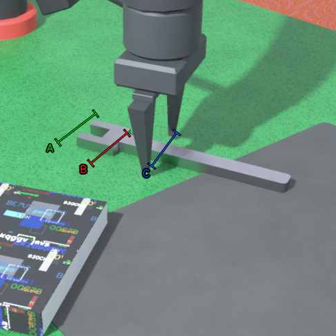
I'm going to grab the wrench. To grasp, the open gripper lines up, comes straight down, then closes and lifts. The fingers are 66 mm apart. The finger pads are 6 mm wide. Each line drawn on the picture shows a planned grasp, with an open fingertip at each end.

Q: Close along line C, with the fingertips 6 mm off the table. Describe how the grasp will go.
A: It's held firmly, and lifts cleanly.
